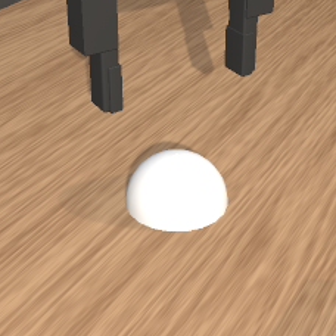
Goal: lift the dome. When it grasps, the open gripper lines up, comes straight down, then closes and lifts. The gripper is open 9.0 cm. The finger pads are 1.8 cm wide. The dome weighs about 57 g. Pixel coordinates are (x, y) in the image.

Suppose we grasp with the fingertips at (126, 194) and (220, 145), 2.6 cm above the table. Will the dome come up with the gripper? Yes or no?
No
